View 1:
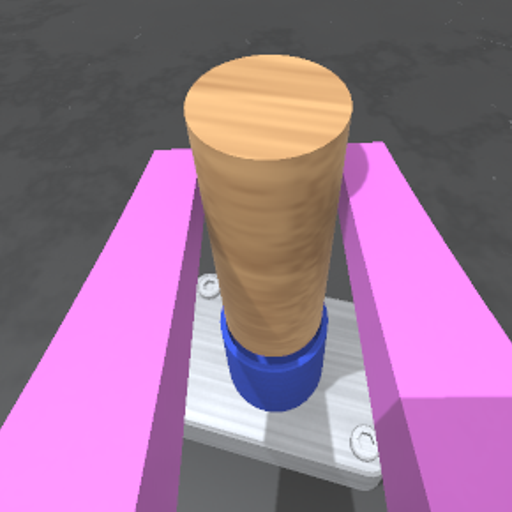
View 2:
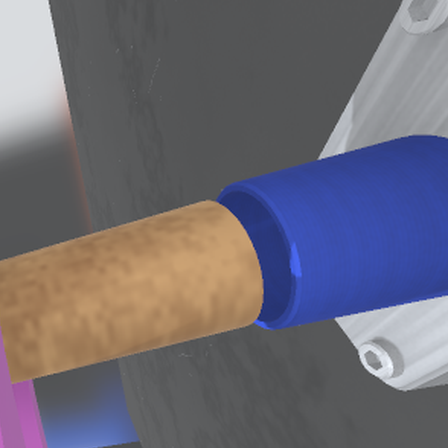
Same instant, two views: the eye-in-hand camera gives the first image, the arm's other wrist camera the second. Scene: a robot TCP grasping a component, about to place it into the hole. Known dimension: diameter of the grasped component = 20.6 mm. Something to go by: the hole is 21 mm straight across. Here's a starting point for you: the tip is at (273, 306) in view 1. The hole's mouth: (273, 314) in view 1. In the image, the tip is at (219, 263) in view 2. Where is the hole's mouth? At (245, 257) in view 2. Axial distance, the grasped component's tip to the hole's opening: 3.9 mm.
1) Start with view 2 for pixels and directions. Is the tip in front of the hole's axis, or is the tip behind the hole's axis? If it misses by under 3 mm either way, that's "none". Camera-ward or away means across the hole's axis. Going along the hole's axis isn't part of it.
none
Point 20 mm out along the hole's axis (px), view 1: (271, 261)
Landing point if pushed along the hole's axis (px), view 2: (246, 257)
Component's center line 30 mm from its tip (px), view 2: (35, 313)
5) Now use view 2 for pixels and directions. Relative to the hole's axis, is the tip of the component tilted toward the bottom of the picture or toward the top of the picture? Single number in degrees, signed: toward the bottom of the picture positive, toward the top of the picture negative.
-2
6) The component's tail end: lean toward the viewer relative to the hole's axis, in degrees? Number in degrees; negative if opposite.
3
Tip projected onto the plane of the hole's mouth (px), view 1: (273, 315)
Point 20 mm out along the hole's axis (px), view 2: (115, 287)
